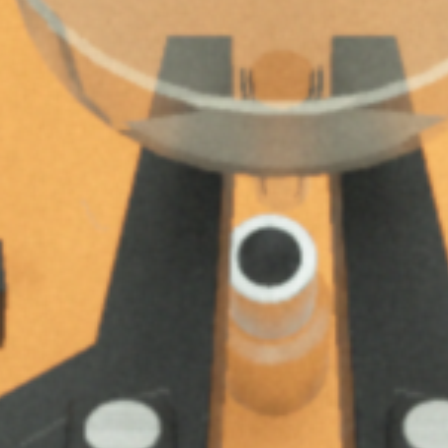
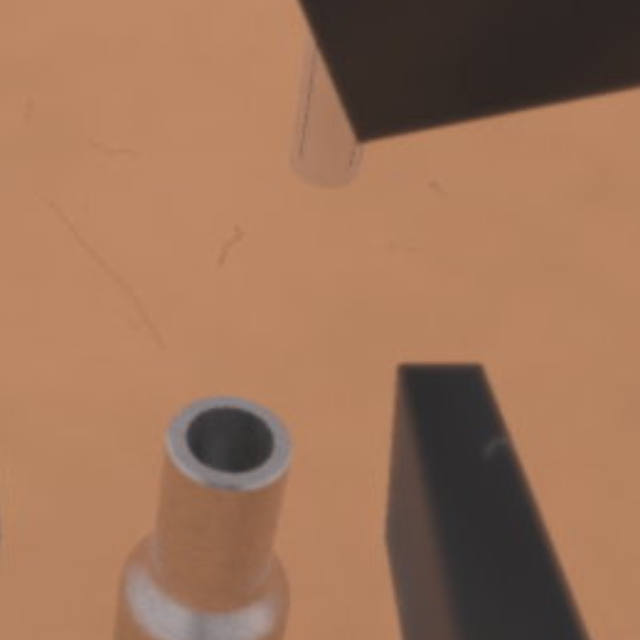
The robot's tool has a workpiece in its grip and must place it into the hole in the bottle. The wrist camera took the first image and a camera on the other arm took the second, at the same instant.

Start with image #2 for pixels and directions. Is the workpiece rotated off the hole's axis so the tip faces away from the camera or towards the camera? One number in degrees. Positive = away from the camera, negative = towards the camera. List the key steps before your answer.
If it were straight, the workpiece would be seen about 53° from end-on
It's seen about 53° from end-on
Its top leans 53 - 53 = 0°
Final answer: 0
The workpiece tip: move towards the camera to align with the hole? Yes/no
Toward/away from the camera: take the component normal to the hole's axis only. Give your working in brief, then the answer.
Image #2: tip at (324, 166), hole at (230, 439)
Image #1: tip at (281, 186), hole at (269, 256)
Let g be the gap along the axis, d the offset away from image #2's camera, and s the offset to the right in image #2
s ≈ 4.3 mm
In image #2 it looks 25.7 mm out along the axis: 0.68 g + 0.73 d - 0.01 s = 25.7
In image #1 it looks 1.7 mm across the axis (right is positive): 1.0 d + 0.01 s = 1.7
Solving: g = 36.1 mm, d = 1.7 mm
Final answer: yes
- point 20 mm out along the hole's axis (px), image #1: (267, 204)
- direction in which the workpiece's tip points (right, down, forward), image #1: [0.00, 0.53, 0.85]
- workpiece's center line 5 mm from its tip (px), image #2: (333, 121)
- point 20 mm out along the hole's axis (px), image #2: (253, 300)
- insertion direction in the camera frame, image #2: [-0.10, 0.73, 0.68]
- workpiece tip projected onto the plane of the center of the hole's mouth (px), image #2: (272, 435)
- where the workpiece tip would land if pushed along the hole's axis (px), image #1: (282, 285)
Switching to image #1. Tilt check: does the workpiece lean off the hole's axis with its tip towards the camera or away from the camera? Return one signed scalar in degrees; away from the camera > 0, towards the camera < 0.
0
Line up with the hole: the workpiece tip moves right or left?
left
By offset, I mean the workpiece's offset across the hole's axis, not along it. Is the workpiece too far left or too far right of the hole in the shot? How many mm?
Right, 1.7 mm
